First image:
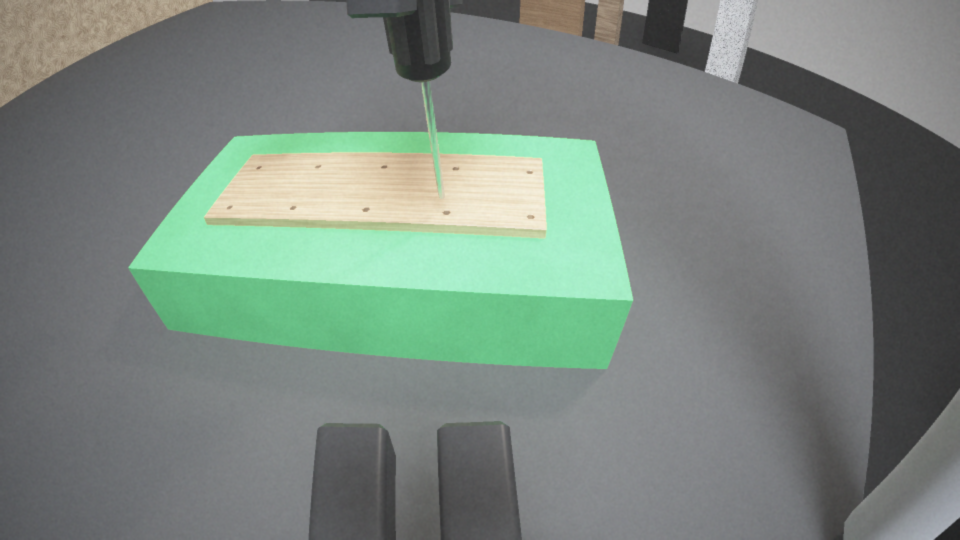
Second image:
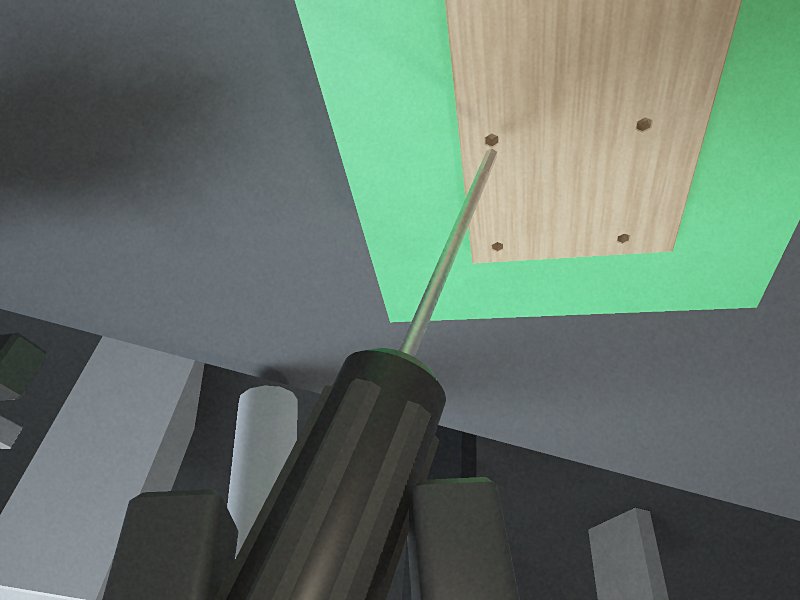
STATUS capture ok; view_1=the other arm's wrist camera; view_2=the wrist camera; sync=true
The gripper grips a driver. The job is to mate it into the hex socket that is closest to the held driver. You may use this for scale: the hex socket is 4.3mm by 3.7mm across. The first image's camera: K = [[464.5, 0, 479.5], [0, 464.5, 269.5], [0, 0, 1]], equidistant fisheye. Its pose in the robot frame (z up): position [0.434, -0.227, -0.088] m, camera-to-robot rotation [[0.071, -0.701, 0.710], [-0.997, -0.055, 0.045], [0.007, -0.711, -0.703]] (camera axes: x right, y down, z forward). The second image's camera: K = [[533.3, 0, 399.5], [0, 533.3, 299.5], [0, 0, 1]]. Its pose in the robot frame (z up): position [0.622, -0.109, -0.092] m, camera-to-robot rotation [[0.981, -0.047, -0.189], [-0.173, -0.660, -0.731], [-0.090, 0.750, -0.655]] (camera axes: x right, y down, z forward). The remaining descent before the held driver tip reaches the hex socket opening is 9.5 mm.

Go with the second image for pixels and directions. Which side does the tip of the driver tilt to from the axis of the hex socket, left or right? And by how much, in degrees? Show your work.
Tip at [491, 153]
50 mm back along its center line: [438, 278]
If it were straight, that would be at [497, 283]
The difference has a component of 58.3 px left
At about 4.54 px/mm, that's 58.3 / 4.54 = 12.8 mm
Its rear end leans asin(12.8 / 50) = 15° that way, so its tip points right
=> 15° right

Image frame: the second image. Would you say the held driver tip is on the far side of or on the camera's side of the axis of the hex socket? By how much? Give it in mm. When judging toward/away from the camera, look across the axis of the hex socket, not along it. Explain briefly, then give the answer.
The second image: tip at [491, 153], hex socket at [491, 140]
The first image: tip at [441, 197], hex socket at [446, 212]
Let g be the gap along the axis, d the offset away from the second image's camera, and s the offset to the right in the second image
s ≈ -0.1 mm
In the second image it looks 3.4 mm out along the axis: 0.53 g + 0.85 d = 3.4
In the first image it looks 7.7 mm out along the axis: 0.79 g - 0.1 d + 0.6 s = 7.7
Solving: g = 9.6 mm, d = -2.0 mm
=> 2.0 mm to the camera's side

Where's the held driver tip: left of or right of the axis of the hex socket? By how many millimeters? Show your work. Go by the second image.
Tip at [491, 153], hex socket at [491, 140]
Gap along the axis ≈ 9.5 mm
Pushed straight in, it lands at [491, 134]
Its miss has a component of 0.5 px left
Scale that way ≈ 3.47 px/mm
Offset = 0.5 / 3.47 = 0.1 mm
=> 0.1 mm left
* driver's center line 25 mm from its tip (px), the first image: [436, 162]
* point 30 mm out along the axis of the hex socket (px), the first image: [444, 161]
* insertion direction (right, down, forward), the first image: [-0.01, 0.71, 0.70]
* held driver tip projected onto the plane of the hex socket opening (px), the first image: [442, 212]
